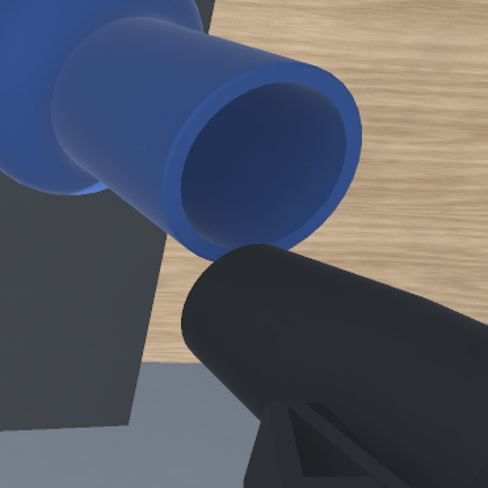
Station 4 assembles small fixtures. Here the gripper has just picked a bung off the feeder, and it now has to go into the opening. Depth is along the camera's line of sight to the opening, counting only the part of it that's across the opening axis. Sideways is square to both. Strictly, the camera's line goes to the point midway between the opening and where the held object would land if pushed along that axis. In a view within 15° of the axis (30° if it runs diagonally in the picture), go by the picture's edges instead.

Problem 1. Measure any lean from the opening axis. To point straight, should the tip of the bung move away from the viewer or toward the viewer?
away
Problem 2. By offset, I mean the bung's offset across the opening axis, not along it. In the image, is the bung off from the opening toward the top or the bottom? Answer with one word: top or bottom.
bottom
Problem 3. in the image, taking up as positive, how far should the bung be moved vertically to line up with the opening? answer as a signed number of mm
+15.2 mm
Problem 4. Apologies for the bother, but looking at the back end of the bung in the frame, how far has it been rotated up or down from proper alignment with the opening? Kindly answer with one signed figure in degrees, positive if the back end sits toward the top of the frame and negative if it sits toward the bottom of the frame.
+4°
